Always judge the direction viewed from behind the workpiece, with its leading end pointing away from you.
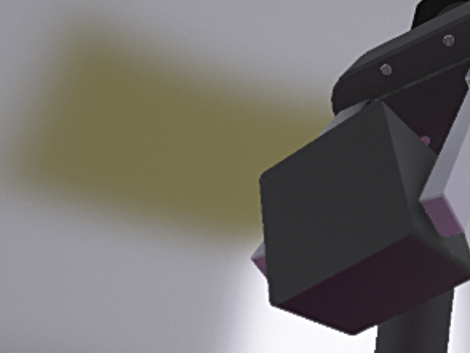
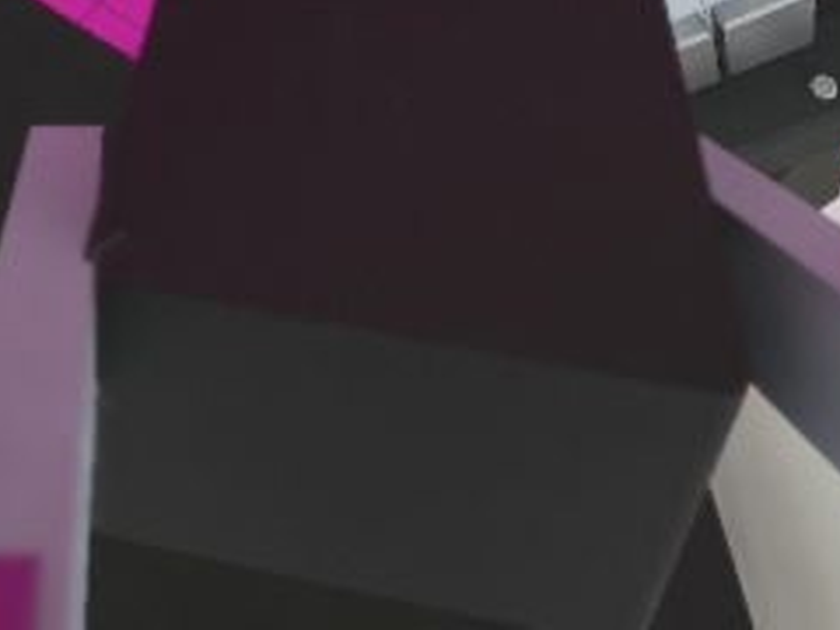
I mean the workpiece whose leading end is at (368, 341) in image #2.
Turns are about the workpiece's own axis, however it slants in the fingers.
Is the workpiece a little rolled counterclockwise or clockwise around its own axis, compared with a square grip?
Clockwise
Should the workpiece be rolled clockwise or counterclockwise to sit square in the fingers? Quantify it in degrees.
12° counterclockwise
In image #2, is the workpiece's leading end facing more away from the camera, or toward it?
Away
